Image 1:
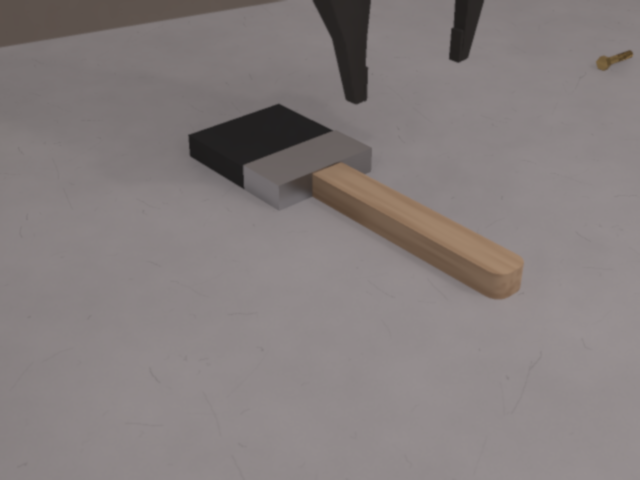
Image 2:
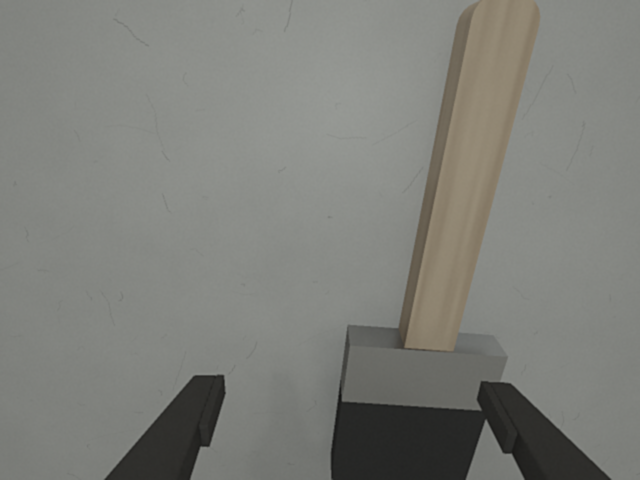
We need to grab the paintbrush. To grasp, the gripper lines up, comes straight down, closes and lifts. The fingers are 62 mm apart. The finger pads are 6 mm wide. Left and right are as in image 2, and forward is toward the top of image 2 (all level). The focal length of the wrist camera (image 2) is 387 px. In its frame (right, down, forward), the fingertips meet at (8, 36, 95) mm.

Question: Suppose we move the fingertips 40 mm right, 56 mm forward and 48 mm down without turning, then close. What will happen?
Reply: It's held firmly, and lifts cleanly.

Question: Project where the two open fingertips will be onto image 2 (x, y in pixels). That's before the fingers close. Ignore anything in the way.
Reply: (376, 125) and (578, 131)

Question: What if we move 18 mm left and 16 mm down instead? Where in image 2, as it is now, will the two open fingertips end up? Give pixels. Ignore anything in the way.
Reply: (174, 341) and (392, 347)

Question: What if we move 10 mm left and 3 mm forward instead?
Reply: (183, 373) and (439, 379)

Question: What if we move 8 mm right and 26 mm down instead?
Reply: (272, 321) and (473, 326)

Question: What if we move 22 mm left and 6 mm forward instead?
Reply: (131, 362) and (390, 369)

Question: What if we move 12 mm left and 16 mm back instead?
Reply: (184, 430) and (422, 435)

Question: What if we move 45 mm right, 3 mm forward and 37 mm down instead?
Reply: (386, 296) and (572, 301)

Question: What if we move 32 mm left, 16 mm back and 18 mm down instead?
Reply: (138, 381) and (343, 386)
